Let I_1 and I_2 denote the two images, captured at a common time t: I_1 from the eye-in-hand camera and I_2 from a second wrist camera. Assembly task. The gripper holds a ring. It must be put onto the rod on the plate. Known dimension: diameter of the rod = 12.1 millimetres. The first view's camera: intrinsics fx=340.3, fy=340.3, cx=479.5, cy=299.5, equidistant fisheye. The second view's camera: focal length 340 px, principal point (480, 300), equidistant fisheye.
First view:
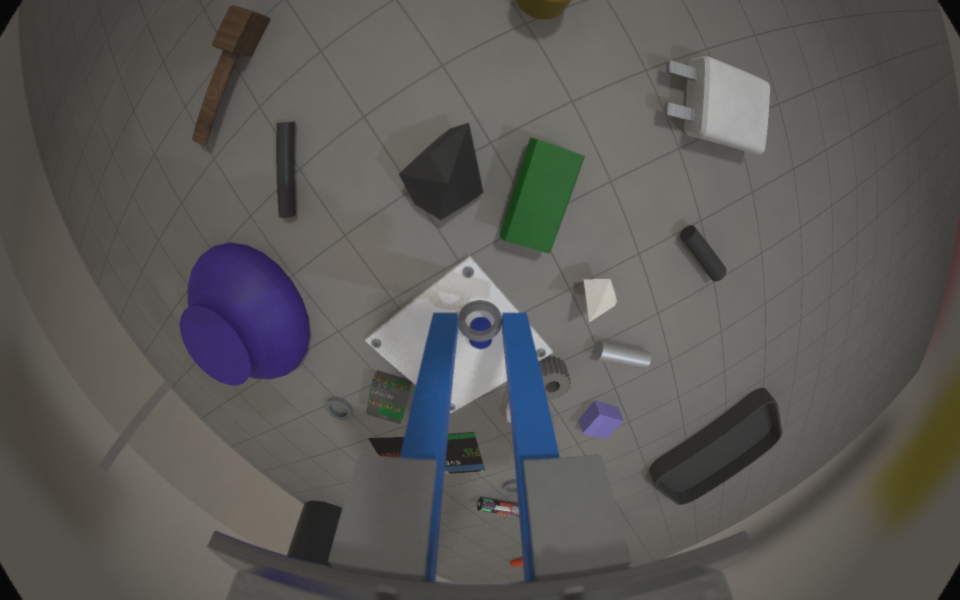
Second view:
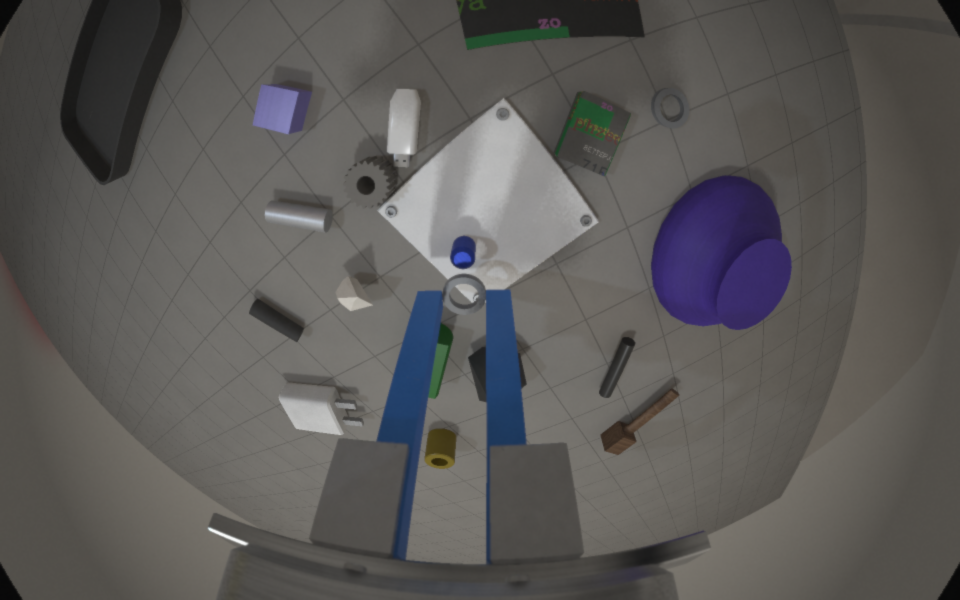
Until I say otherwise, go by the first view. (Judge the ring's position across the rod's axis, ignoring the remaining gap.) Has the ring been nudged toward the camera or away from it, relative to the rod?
Toward it

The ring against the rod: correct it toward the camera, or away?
away
